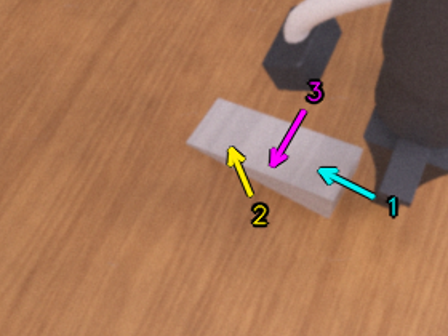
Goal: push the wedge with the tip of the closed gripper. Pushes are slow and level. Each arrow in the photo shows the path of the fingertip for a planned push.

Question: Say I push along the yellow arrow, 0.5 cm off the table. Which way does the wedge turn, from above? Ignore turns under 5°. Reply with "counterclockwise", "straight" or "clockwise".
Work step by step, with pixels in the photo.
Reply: The push goes from (250, 194) to (231, 149).
In the photo, it goes mostly up.
The center of mass is at (290, 159).
The push's line passes left of the center of mass.
Pushing up, left of the center of mass, turns it clockwise.
Answer: clockwise
